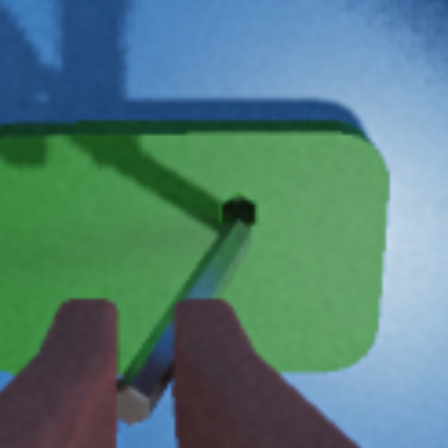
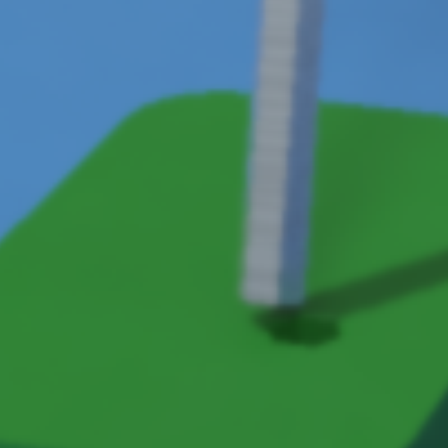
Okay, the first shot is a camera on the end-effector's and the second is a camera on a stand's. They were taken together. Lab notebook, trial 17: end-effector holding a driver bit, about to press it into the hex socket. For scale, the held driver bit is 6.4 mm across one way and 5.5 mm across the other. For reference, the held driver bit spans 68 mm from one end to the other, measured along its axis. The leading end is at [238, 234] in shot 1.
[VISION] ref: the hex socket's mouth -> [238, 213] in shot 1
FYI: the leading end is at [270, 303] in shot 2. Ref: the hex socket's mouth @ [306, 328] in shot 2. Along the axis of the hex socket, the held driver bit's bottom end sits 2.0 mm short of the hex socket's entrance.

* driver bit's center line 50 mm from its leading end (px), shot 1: [165, 348]
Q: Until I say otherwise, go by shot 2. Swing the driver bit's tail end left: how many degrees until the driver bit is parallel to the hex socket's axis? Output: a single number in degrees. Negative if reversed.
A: 5.2
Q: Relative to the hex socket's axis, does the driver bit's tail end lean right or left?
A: right
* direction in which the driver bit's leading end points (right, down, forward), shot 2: [-0.07, 0.99, 0.09]
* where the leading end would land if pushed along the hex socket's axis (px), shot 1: [237, 230]
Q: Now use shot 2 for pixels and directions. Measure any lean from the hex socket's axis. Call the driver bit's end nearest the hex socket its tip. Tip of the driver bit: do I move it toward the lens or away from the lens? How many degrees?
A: Away from the lens, 16.3°
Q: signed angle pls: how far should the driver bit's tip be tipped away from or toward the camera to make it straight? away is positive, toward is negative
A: +16.3°
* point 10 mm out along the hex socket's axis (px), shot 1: [243, 231]
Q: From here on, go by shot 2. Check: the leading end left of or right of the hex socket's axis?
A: left
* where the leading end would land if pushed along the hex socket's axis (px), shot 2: [270, 323]
